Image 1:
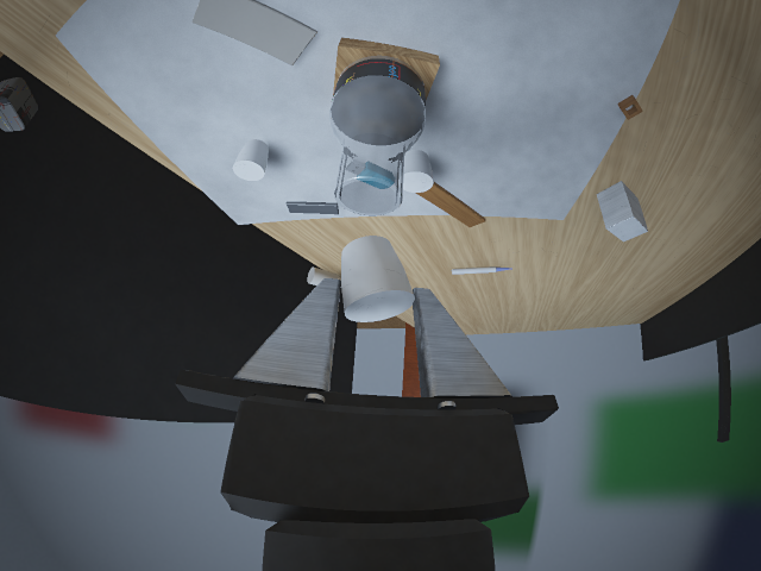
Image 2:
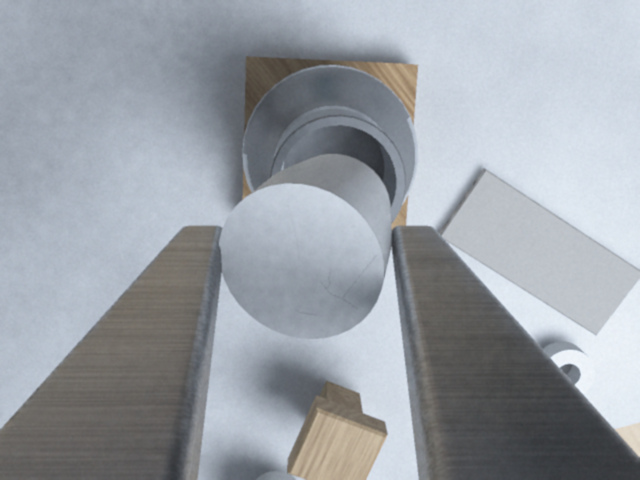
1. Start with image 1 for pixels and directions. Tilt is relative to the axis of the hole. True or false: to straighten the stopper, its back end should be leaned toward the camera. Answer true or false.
false

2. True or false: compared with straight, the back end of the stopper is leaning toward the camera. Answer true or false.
true

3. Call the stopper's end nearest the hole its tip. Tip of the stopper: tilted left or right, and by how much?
Left by 16°

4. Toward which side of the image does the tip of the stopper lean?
Left

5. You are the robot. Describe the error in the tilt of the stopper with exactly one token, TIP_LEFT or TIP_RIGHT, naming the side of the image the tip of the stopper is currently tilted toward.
TIP_LEFT

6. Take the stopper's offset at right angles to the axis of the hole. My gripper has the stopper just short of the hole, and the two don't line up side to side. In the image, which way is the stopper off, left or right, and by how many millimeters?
Right, 1 mm
